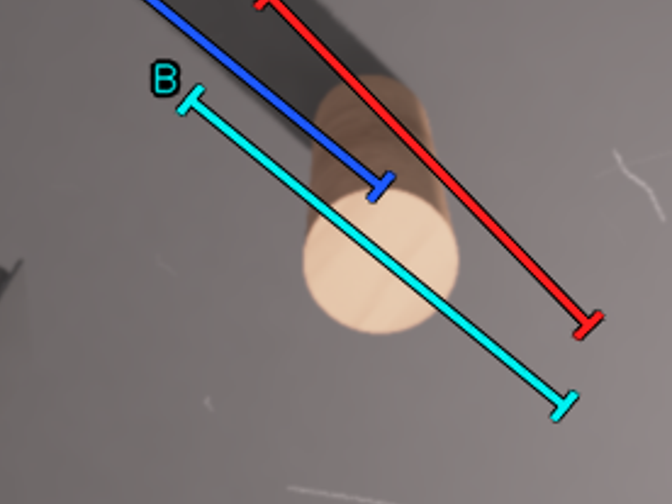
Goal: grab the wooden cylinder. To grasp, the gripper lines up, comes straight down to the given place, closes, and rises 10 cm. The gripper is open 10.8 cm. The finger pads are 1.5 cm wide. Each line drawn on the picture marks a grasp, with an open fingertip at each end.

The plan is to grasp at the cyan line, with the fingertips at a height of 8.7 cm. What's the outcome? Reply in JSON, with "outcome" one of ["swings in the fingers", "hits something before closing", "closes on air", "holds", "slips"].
{"outcome": "holds"}
